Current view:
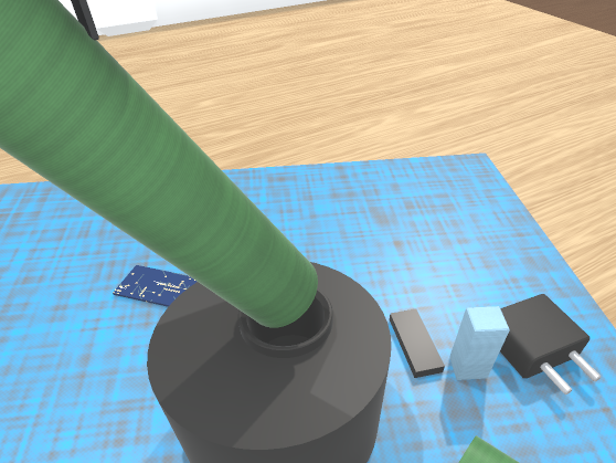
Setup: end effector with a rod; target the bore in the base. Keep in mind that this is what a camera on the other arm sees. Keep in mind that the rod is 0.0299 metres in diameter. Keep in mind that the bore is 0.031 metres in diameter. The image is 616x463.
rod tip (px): (282, 290)
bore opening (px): (285, 312)
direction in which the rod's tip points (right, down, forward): [0.43, 0.39, 0.81]
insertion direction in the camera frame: [-0.01, 0.67, 0.74]
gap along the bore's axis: 1.2 cm
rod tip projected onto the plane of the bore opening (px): (284, 312)
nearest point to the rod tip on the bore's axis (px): (283, 290)
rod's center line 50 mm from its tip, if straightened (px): (270, 169)

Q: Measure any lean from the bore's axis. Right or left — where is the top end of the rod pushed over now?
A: It is pushed over to the left.

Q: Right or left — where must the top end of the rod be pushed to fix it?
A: It must be pushed to the right.

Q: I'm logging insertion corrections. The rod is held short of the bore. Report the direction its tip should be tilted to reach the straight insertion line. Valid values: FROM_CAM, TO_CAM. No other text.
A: TO_CAM

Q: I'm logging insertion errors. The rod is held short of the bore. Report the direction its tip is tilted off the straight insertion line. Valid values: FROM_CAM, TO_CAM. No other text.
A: FROM_CAM
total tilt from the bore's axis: 30°
